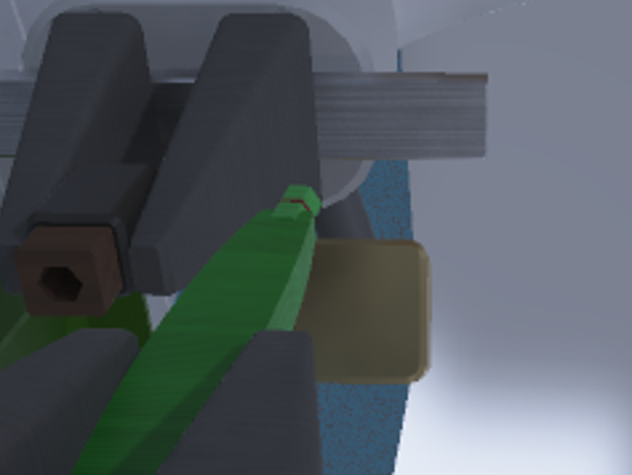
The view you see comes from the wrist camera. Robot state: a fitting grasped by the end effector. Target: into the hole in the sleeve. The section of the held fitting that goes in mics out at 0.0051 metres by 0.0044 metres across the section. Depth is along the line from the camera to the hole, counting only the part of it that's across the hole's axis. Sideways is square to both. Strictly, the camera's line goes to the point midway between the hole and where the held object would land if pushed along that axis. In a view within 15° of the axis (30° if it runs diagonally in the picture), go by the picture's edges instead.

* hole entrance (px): [59, 284]
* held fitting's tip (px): [302, 202]
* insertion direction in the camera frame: [0.02, -0.52, 0.86]
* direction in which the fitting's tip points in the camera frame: [0.09, -0.52, 0.85]
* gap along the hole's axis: 0.5 mm
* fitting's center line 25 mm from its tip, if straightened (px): [263, 300]
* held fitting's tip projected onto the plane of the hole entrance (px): [302, 200]

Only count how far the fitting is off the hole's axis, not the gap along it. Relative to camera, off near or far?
Near

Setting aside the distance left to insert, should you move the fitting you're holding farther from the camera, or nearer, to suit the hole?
Farther

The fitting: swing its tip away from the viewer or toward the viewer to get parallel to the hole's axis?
away

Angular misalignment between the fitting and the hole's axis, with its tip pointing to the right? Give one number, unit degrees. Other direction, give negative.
+3

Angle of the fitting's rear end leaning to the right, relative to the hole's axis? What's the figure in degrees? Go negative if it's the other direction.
-3

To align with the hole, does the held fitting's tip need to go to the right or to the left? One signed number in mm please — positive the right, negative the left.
-19.7

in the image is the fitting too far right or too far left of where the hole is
too far right
